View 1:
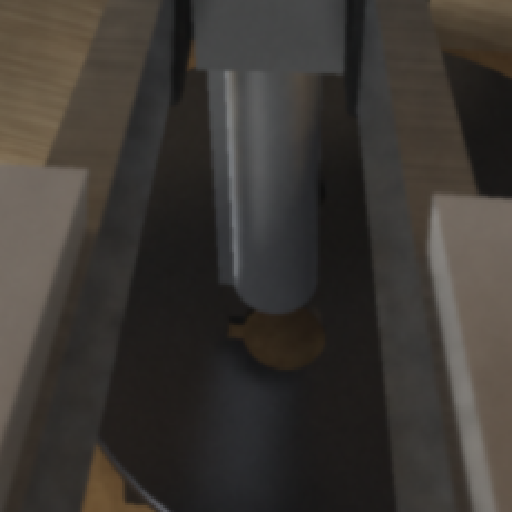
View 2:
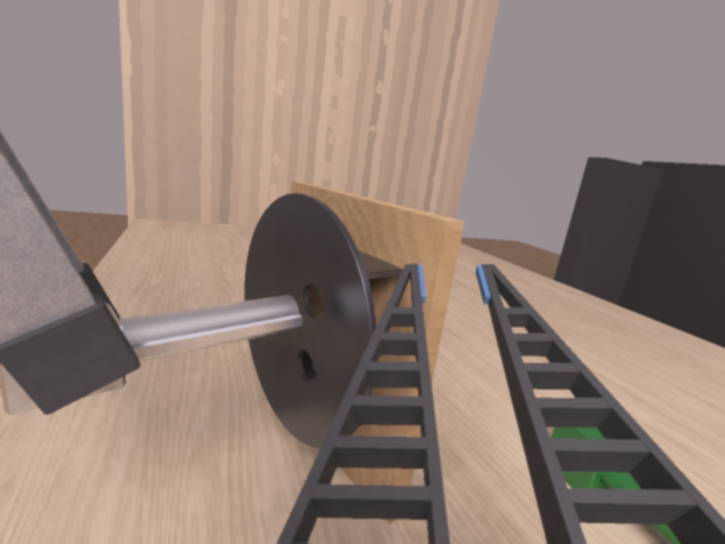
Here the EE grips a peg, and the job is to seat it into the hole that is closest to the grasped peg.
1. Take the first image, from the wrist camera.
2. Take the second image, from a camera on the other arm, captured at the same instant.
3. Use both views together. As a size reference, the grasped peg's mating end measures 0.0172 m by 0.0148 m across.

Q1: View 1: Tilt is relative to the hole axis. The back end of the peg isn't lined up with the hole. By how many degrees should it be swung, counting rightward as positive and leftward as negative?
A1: +3.0°
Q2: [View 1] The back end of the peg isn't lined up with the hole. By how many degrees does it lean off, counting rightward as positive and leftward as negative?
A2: -3.0°
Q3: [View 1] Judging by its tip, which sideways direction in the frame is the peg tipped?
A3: Right
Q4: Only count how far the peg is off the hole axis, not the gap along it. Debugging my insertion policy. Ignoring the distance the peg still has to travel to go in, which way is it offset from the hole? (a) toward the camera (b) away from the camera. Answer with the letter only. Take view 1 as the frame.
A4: b
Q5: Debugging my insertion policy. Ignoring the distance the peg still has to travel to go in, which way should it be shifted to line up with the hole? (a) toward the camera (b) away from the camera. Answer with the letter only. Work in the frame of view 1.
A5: a
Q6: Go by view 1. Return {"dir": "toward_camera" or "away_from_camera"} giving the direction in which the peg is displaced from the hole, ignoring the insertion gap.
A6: {"dir": "away_from_camera"}
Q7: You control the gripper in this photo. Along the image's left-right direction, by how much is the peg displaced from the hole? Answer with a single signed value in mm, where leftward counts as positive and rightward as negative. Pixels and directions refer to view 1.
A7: +2.3 mm
